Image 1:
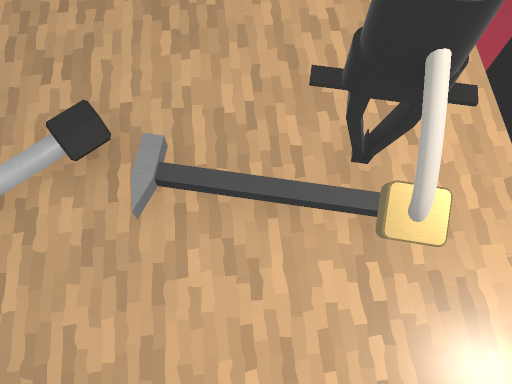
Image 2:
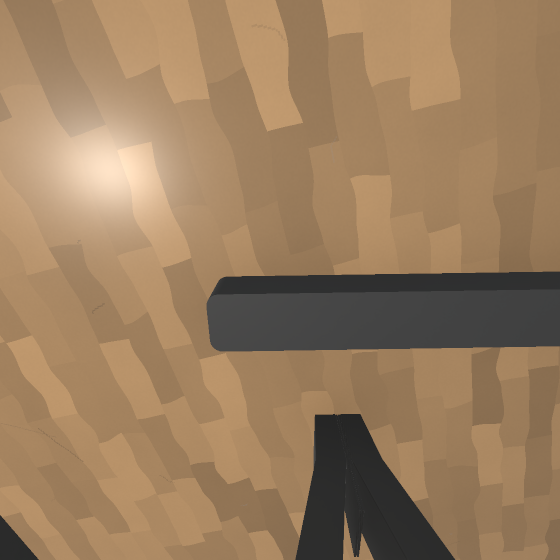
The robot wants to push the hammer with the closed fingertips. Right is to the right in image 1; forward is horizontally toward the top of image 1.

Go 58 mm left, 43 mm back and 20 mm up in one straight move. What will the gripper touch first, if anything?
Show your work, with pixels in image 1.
Path of the gripper's tip: [360, 154] to [307, 185]
Height above the table: 9 mm to 30 mm
Nothing is in the way.
Answer: Nothing
